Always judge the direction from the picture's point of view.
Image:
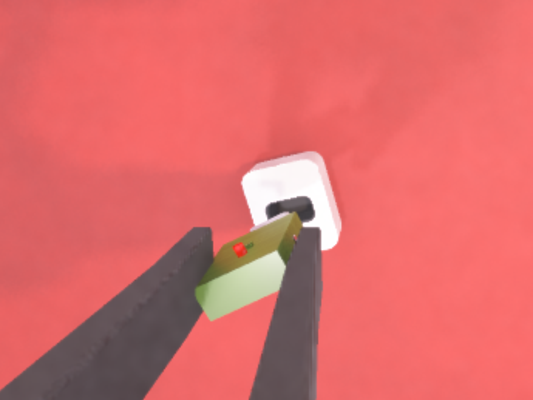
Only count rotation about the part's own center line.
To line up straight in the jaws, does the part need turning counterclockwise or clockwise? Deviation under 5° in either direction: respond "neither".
clockwise
